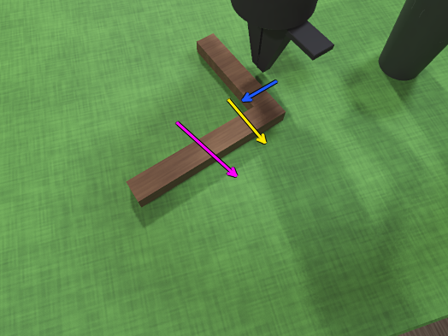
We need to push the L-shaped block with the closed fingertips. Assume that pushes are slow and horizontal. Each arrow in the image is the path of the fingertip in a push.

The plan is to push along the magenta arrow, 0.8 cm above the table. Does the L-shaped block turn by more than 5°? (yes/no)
yes
